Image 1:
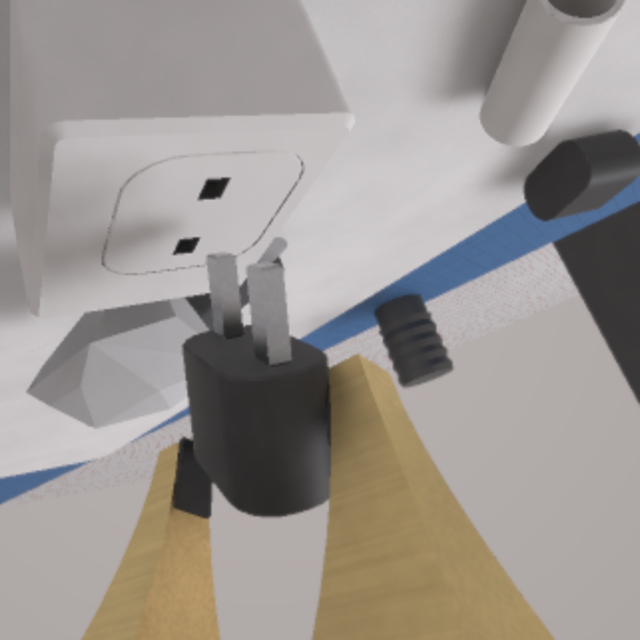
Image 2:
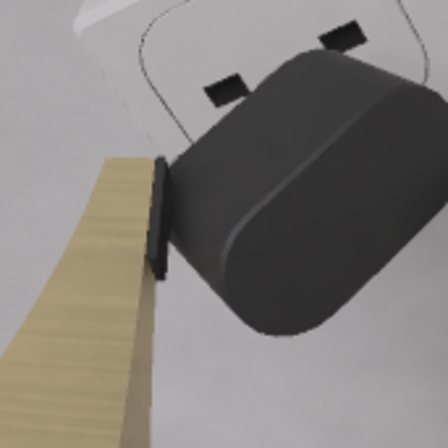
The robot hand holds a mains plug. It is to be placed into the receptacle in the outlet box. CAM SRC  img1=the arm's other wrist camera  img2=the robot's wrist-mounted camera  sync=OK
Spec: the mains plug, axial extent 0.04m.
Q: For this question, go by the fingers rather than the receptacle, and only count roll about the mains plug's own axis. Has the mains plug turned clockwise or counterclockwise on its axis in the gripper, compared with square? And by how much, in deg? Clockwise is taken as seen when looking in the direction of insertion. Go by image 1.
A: 36 degrees counterclockwise
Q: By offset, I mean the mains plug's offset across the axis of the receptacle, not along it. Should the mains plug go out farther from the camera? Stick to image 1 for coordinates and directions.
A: Yes
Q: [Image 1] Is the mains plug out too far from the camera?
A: No
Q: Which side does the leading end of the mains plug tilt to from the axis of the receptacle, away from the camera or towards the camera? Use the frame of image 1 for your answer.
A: Towards
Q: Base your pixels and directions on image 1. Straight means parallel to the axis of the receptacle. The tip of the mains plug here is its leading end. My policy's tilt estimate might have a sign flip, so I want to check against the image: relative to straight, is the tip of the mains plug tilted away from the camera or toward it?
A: The tip is tilted toward the camera.
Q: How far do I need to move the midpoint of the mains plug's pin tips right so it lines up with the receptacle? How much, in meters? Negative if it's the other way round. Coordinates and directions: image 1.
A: -0.005
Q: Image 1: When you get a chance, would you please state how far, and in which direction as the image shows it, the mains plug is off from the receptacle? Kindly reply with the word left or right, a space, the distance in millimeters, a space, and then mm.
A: right 5 mm
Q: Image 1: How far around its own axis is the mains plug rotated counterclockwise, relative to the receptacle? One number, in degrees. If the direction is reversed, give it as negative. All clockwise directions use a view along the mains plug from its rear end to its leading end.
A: +4
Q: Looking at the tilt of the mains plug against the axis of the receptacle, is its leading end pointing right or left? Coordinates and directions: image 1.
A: Right
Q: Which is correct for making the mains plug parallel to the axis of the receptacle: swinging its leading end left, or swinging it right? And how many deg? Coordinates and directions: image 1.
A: 11 degrees left
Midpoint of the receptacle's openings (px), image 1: (199,219)
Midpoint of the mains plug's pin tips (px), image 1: (240,258)
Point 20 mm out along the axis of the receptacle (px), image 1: (227,311)
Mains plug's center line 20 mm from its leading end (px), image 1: (251,366)
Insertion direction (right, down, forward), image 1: [-0.30, -0.88, 0.37]
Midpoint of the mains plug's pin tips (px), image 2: (224,126)
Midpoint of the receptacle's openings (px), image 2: (284,65)
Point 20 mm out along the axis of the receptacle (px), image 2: (280,134)
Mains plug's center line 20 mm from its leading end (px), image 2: (280,165)
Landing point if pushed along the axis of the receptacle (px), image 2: (231,79)
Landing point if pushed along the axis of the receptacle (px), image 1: (219,193)
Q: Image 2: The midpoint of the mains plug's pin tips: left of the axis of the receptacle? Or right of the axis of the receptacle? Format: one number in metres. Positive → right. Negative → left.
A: -0.009
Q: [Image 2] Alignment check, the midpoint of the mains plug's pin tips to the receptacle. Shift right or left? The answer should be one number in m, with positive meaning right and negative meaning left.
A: +0.009
